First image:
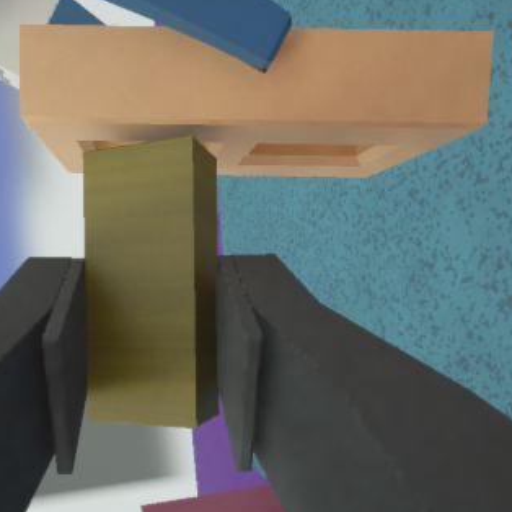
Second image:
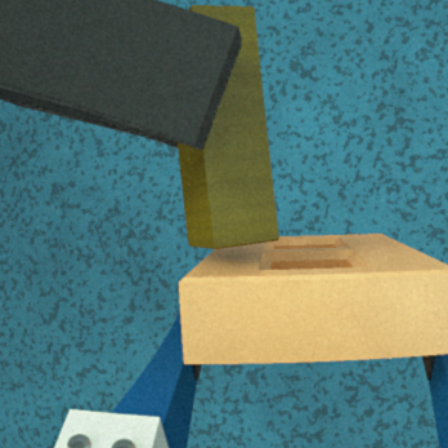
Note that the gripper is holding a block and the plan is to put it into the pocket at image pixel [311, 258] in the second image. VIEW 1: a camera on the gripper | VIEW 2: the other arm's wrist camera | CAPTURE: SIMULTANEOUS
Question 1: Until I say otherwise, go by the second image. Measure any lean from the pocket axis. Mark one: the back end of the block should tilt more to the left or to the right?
right

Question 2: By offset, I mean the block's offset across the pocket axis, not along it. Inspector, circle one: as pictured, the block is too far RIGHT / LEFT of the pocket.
Left

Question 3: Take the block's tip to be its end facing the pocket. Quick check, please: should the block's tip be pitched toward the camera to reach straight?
No

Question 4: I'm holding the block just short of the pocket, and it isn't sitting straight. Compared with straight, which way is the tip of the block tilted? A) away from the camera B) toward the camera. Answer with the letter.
B

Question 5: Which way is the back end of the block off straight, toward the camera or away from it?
Away from the camera, by 2°.
